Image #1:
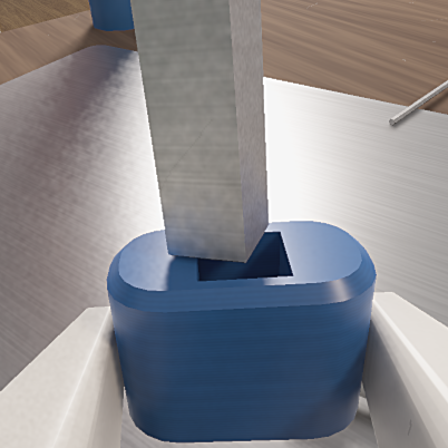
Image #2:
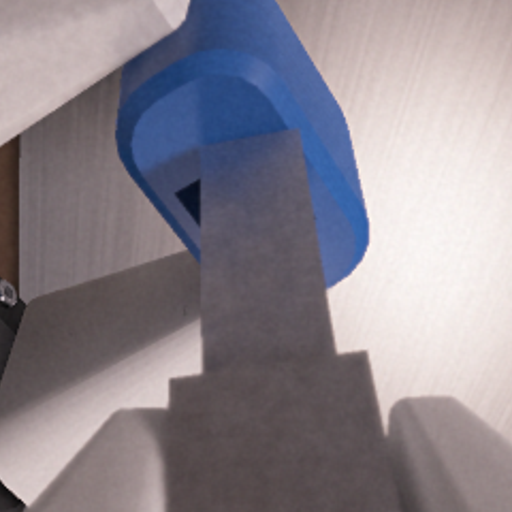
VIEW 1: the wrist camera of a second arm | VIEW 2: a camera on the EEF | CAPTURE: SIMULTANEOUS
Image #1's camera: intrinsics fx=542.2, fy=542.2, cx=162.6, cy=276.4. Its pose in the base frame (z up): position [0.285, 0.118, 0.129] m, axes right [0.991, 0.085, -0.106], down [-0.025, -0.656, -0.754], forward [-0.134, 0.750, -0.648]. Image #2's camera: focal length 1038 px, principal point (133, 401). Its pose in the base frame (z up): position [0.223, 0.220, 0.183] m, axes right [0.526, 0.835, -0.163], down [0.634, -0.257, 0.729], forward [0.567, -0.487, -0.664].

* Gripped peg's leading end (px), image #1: (220, 240)
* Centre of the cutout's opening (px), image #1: (241, 254)
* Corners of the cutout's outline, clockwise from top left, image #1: (196, 236), (280, 231), (293, 276), (197, 281)
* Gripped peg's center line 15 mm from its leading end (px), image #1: (210, 137)
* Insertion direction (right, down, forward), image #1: [0.09, 0.84, 0.53]
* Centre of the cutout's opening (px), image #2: (245, 206)
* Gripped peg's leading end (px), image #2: (256, 179)
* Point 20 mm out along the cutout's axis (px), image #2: (252, 310)
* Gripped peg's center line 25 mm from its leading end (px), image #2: (267, 304)
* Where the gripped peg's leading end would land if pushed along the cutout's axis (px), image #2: (256, 176)
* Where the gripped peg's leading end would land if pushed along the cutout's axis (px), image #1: (220, 245)
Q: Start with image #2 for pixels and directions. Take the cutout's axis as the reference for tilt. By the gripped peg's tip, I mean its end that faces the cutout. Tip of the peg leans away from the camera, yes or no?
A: Yes
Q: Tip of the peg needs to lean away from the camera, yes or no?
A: No
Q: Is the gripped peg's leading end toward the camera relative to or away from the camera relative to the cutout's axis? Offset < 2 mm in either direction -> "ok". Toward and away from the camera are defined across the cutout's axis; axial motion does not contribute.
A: Toward
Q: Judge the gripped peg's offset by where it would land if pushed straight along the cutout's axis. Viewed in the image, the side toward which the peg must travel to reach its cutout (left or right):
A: Left
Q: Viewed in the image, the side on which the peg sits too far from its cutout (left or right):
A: Right
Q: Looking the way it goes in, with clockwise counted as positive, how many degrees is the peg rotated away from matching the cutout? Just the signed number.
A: +22
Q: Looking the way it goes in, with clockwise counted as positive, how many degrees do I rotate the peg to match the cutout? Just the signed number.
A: -22
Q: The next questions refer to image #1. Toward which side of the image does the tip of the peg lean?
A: Right
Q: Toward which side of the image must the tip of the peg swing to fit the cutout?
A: Left
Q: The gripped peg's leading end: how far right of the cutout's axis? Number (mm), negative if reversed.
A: -3
